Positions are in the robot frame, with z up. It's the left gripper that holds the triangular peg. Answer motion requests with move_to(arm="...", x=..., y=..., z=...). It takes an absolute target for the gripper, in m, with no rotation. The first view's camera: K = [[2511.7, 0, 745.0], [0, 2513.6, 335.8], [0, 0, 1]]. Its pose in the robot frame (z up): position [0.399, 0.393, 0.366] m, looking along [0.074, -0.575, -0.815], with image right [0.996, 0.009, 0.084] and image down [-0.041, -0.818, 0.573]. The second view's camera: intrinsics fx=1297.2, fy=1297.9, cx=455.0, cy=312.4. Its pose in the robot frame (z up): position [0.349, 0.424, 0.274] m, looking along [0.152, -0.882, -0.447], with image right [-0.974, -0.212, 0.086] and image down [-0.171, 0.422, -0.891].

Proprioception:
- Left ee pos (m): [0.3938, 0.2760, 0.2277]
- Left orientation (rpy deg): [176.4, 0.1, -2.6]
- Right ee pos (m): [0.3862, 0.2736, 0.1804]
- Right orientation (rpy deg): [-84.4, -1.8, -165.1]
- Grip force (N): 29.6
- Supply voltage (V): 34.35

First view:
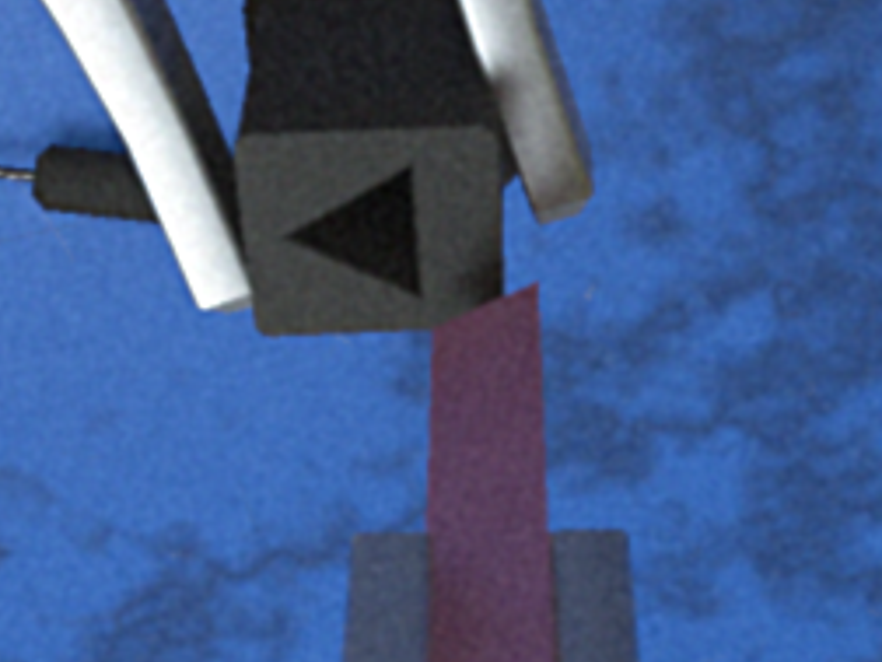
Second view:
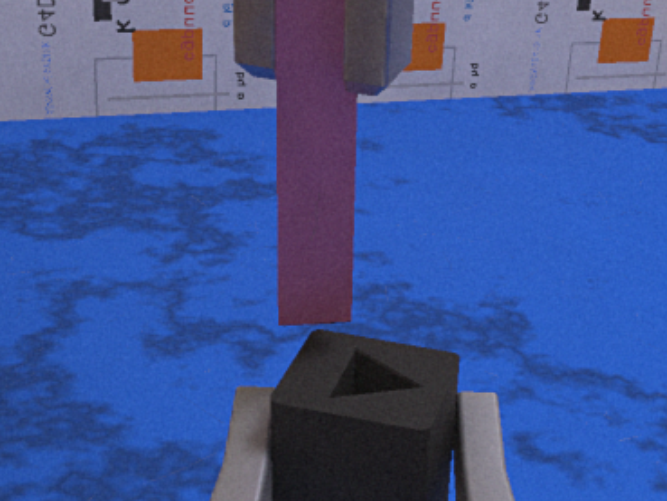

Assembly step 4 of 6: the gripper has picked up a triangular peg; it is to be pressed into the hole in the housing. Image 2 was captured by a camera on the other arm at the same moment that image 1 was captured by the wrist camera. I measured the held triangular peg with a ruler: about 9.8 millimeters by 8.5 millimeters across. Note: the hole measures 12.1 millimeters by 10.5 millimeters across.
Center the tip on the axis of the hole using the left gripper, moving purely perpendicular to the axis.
move_to(arm="left", x=0.3837, y=0.2837, z=0.2273)

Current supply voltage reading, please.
34.35 V
